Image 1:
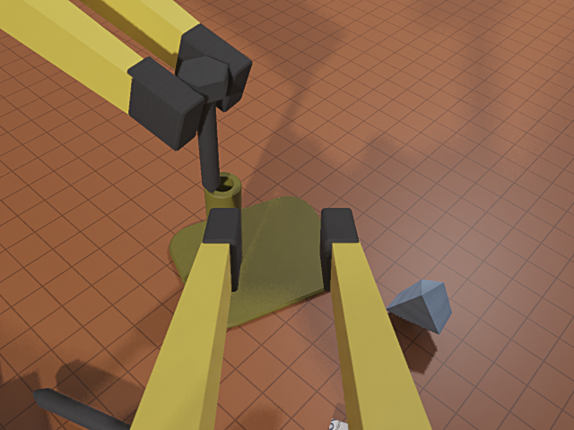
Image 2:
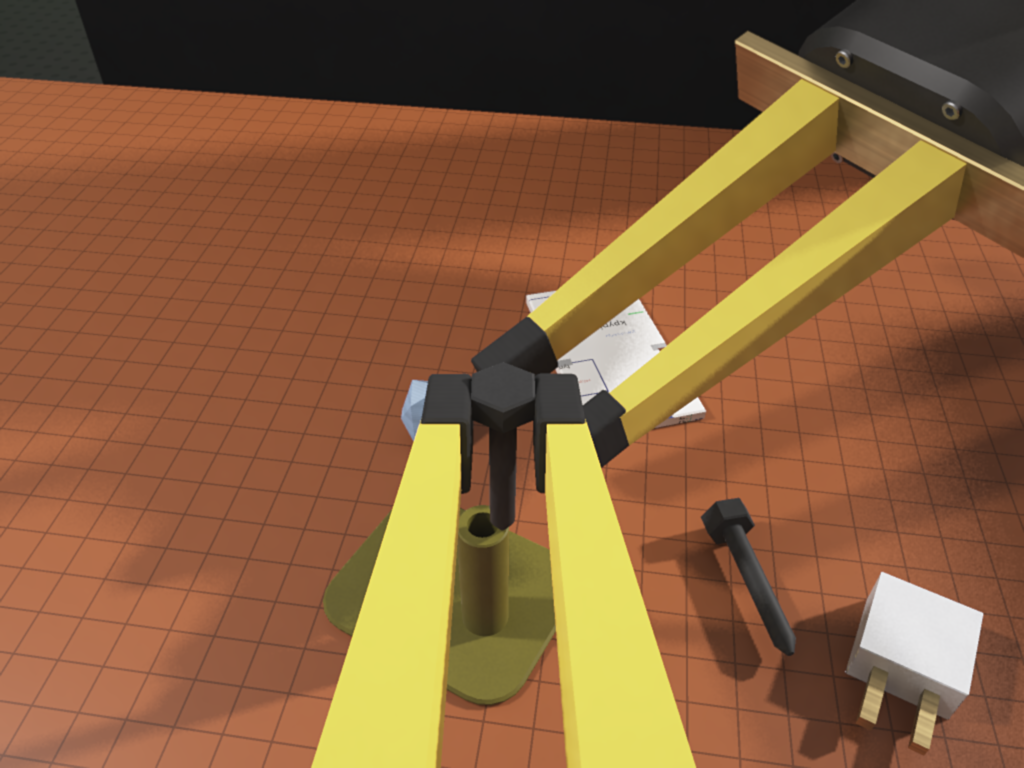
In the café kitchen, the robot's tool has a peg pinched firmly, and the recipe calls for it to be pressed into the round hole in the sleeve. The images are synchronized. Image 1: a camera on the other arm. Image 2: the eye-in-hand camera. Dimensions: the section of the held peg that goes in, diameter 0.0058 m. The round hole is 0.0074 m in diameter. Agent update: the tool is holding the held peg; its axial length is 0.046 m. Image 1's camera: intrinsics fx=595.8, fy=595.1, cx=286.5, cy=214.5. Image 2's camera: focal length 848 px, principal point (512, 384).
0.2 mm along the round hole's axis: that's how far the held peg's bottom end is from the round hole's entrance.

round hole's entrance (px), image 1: (222, 184)
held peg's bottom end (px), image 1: (211, 190)
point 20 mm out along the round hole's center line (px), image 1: (220, 136)
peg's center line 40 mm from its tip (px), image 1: (203, 87)
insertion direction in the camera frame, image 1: [-0.04, 0.68, 0.73]
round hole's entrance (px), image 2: (482, 524)
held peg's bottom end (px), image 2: (502, 527)
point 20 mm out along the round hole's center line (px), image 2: (481, 468)
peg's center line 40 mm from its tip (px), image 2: (503, 405)
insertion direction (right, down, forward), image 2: [-0.01, 0.73, 0.69]
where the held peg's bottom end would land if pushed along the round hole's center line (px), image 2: (502, 527)
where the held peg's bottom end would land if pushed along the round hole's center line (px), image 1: (211, 191)

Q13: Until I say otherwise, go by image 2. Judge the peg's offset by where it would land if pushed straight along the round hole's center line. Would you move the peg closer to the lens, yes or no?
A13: No

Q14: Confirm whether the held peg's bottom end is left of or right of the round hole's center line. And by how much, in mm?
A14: right, 4.6 mm

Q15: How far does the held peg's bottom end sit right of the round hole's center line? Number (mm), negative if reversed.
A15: 4.6

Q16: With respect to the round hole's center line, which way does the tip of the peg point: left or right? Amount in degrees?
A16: 0°
